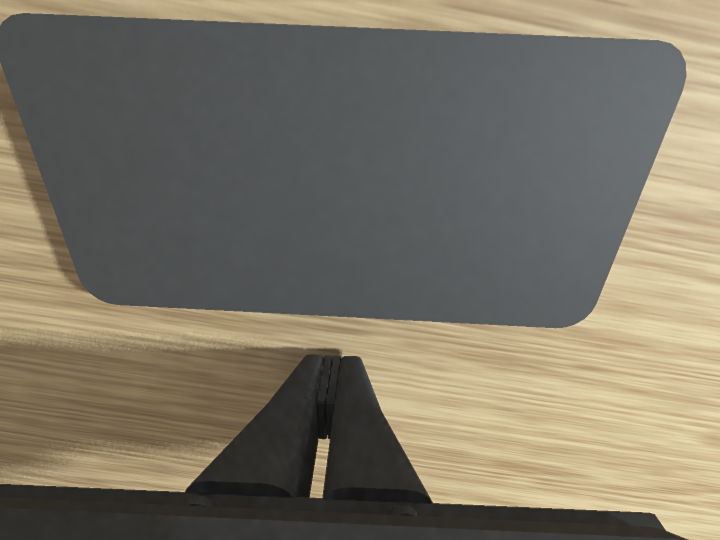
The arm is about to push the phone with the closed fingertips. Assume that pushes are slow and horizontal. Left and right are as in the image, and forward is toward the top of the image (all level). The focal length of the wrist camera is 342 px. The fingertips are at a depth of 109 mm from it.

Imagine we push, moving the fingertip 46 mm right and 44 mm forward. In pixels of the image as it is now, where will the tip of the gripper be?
(505, 245)

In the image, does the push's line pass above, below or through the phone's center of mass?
Below it

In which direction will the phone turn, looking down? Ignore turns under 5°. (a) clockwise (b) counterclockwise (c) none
b

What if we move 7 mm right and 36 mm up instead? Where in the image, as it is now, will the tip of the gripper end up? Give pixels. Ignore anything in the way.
(347, 487)

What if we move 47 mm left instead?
(188, 369)

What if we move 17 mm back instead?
(336, 410)
